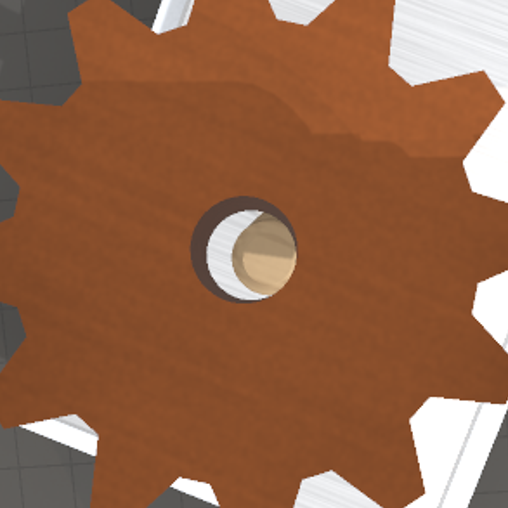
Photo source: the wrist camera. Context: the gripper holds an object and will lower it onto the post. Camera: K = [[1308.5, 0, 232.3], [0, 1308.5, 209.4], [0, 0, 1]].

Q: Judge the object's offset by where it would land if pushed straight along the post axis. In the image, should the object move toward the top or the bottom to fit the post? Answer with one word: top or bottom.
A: bottom

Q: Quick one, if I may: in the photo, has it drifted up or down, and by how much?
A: Up, 3.2 mm

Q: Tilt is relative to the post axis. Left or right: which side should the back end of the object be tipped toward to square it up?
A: Left

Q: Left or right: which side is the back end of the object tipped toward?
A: Right

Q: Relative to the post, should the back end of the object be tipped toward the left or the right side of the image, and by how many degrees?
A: Toward the left side, 4 degrees

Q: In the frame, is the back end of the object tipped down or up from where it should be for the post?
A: up
